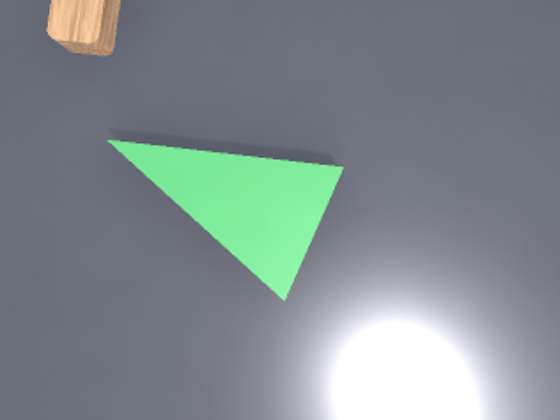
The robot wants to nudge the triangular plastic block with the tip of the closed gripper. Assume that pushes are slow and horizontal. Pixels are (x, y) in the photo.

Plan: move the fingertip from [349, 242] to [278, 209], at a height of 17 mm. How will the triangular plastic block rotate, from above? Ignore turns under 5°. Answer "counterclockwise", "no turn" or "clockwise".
no turn
